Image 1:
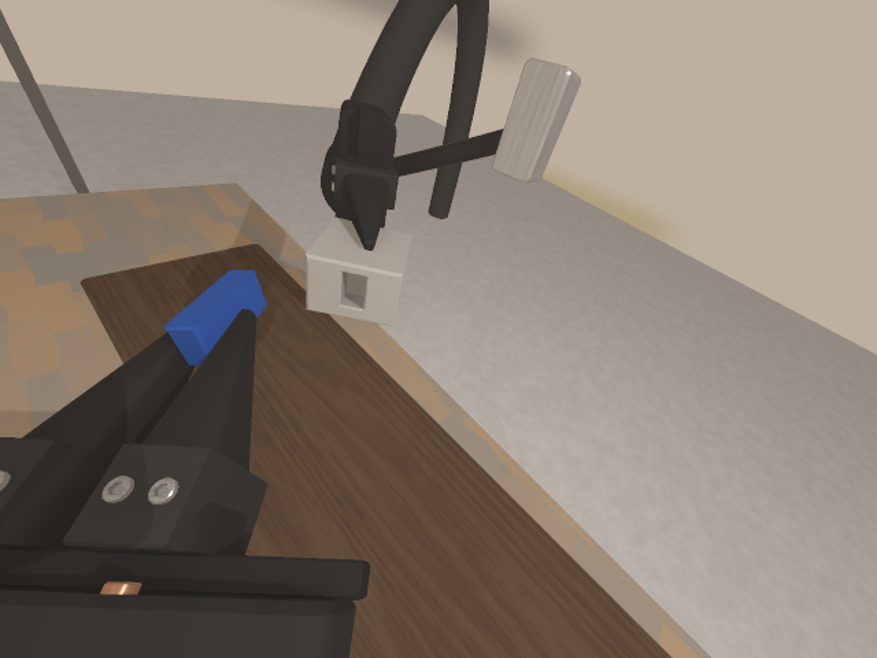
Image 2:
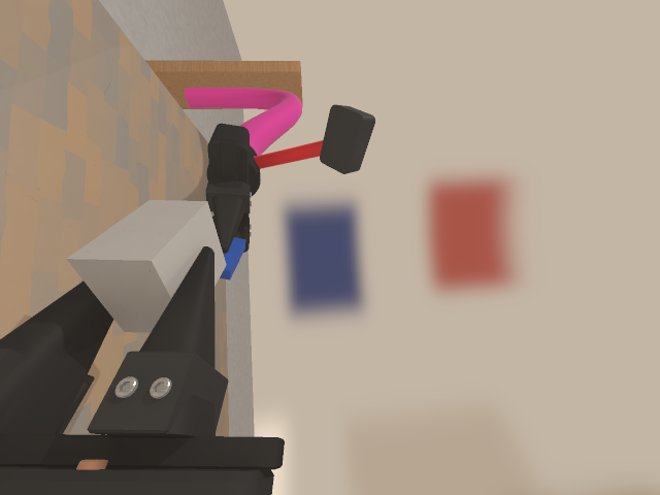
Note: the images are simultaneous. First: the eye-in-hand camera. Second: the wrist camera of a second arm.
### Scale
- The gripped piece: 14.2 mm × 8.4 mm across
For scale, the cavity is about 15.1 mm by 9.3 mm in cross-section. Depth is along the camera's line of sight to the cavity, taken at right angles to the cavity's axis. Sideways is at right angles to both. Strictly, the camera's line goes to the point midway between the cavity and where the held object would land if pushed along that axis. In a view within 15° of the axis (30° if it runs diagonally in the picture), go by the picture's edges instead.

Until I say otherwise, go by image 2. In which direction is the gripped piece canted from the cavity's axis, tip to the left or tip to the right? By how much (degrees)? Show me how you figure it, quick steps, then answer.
Tip at (217, 273)
30 mm back along its center line: (233, 245)
If it were straight, that would be at (233, 245)
The difference has a component of 0.0 px to the left
At about 1.5 px/mm, that's 0.0 / 1.5 = 0.0 mm
Its rear end leans asin(0.0 / 30) = 0° that way
Final answer: 0°
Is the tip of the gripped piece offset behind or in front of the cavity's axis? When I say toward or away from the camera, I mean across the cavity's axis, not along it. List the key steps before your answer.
Image 2: tip at (217, 273), cavity at (194, 234)
Image 1: tip at (250, 287), cavity at (352, 292)
Let g be the gap along the axis, d the offset away from image 2's camera, and s the offset to the right in image 2
s ≈ 20.8 mm
In image 2 it looks -12.0 mm out along the axis: 0.68 g - 0.73 d + 0.08 s = -12.0
In image 1 it looks 13.5 mm out along the axis: 0.56 g + 0.67 d - 0.49 s = 13.5
Solving: g = 9.4 mm, d = 27.5 mm
Final answer: behind
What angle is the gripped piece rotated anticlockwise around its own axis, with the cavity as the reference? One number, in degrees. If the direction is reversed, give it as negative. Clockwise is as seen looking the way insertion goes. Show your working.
Across its tip, its midline runs from (206, 271) to (228, 275)
Matched to the cavity, that would run from (207, 273) to (228, 274)
So it's rolled about 13° anticlockwise
Final answer: 13
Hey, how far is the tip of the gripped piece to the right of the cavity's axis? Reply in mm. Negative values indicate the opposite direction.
20.8
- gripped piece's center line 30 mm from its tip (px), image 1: (199, 338)
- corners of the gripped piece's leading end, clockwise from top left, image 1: (234, 271), (253, 271), (265, 301), (247, 301)
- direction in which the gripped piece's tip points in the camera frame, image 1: [0.02, -0.60, 0.80]
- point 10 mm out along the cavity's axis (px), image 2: (203, 223)
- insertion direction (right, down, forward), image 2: [0.00, 0.59, -0.81]
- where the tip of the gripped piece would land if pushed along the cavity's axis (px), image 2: (211, 284)
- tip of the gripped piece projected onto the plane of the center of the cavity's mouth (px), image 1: (262, 275)
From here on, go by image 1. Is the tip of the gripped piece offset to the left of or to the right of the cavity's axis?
left
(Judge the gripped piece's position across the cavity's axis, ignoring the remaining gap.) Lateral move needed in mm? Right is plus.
30.2 mm
